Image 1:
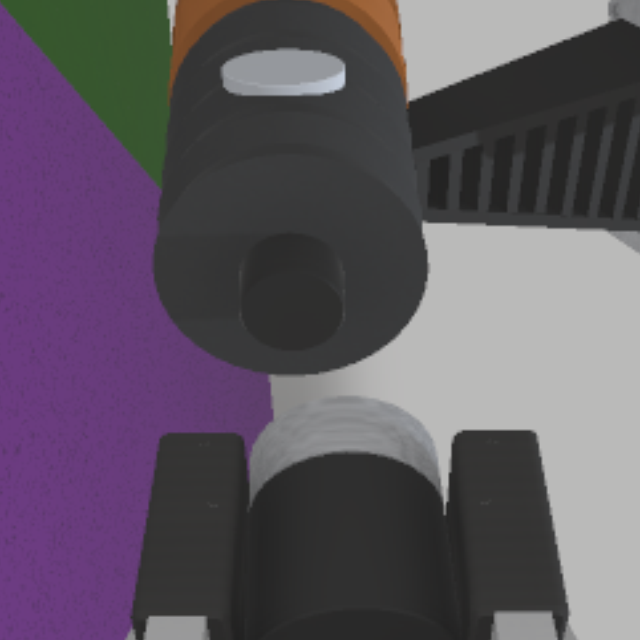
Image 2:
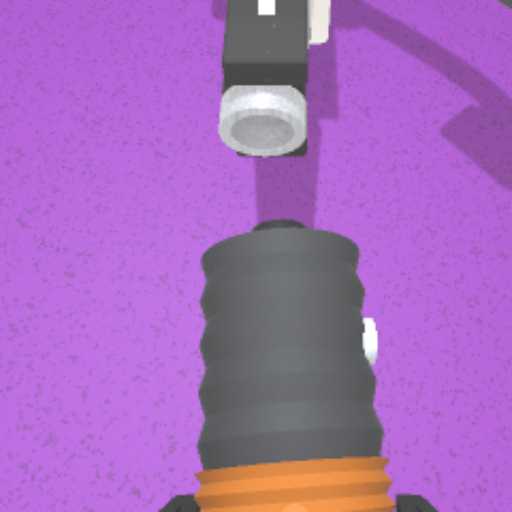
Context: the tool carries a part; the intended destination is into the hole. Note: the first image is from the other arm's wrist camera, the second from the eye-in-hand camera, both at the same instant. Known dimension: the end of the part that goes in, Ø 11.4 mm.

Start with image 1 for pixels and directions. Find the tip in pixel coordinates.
[292, 312]
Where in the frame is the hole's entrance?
[343, 467]
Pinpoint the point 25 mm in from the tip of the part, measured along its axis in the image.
[290, 174]
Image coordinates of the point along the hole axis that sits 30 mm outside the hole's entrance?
[333, 283]
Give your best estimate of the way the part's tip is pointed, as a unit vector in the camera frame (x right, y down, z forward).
[0.05, 0.79, -0.61]
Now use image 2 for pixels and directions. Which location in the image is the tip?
[279, 230]
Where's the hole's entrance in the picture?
[262, 133]
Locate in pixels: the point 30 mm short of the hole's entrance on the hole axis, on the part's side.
[257, 273]
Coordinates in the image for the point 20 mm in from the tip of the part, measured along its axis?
[285, 335]
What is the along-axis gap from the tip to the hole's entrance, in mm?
19.7
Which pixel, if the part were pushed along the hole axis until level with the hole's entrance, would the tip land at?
[280, 145]
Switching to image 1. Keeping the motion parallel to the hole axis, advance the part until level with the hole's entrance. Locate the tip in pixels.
[293, 441]
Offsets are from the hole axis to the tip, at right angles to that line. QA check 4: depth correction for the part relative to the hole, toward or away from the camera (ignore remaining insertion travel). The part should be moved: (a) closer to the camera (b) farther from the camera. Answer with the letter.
b
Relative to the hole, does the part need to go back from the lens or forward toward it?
Back from the lens, 3.6 mm.
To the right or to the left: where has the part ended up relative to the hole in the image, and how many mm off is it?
To the left, 4.7 mm
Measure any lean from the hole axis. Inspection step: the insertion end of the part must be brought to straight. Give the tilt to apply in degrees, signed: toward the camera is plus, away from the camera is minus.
4°
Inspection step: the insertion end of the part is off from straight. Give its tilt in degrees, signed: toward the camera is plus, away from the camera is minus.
-4°
